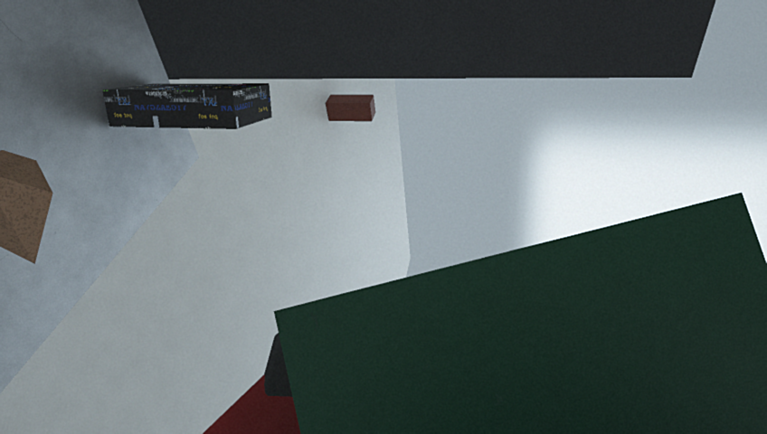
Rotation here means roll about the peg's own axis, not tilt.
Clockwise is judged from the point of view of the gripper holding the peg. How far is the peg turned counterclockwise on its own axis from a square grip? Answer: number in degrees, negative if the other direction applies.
17.3
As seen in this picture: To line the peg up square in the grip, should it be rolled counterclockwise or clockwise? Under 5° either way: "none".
Clockwise
